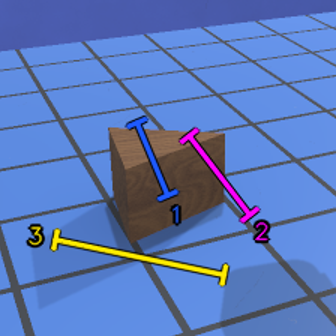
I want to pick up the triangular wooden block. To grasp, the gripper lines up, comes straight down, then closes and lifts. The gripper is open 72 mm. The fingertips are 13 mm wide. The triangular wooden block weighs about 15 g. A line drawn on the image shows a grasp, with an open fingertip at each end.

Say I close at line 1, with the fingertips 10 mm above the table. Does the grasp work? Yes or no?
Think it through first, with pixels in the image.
Open fingertips: [137, 122] and [167, 195]
Way in: a finger hits the triangular wooden block at [153, 151].
Answer: No
